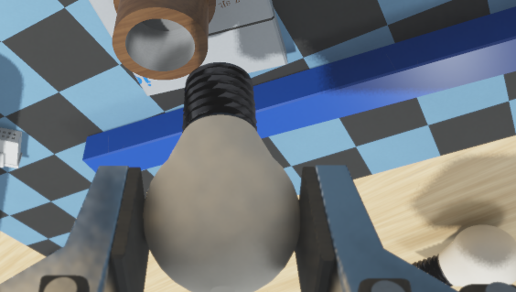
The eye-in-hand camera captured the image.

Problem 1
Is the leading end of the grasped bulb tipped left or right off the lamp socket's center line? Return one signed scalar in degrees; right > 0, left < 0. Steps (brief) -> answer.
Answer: Leading end at [218, 85]
50 mm back along its center line: [222, 283]
If it were straight, that would be at [219, 284]
The difference has a component of 3.1 px right
At about 5.53 px/mm, that's 3.1 / 5.53 = 0.6 mm
Its tail end leans asin(0.6 / 50) = 1° that way, so its leading end points left
Answer: -1
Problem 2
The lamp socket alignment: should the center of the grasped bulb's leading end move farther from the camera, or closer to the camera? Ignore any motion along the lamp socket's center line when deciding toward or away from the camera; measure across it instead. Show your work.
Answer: Leading end at [218, 85], lamp socket at [160, 46]
Gap along the axis ≈ 14.3 mm
Pushed straight in, it lands at [218, 46]
Its miss has a component of 3.2 px closer to the camera
Scale that way ≈ 2.9 px/mm
Offset = 3.2 / 2.9 = 1.1 mm
Answer: Farther
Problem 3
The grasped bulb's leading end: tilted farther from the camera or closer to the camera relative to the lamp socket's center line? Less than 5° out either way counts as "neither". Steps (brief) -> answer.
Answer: If it were straight, the grasped bulb would be seen about 46° from end-on
It's seen about 45° from end-on
Its tail end leans 46 - 45 = 1° closer to the camera, so its leading end points farther from the camera
Answer: neither
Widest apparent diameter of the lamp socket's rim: 70 px
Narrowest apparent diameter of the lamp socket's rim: 52 px
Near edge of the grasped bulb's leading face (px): [221, 62]
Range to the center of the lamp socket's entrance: 13.8 cm
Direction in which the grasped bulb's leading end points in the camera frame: [0.02, -0.76, 0.65]
